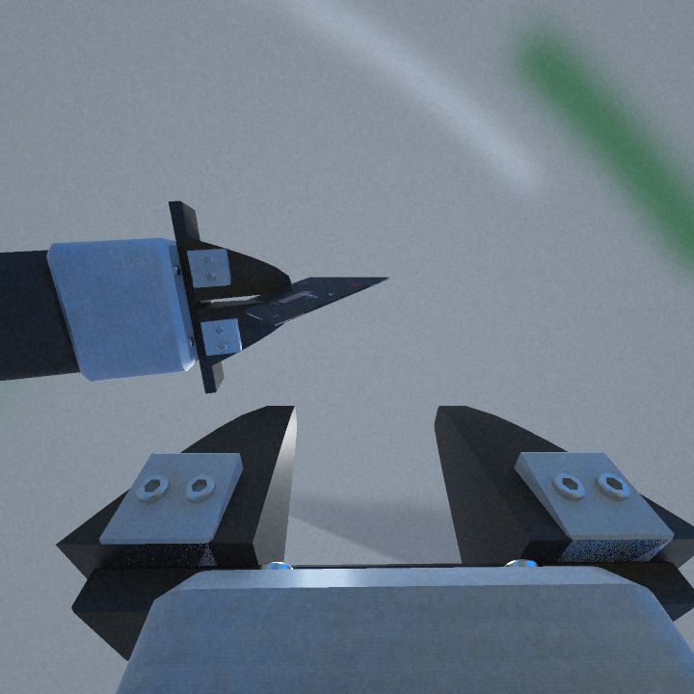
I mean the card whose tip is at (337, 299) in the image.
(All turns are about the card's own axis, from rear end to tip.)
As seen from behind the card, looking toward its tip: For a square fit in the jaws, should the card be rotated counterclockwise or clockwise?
Counterclockwise
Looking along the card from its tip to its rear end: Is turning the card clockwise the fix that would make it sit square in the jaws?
Yes
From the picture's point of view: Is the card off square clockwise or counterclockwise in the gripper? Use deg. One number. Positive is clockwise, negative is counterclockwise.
-14
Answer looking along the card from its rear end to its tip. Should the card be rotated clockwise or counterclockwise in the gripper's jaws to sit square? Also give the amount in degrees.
14° counterclockwise
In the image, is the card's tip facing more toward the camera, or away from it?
Toward
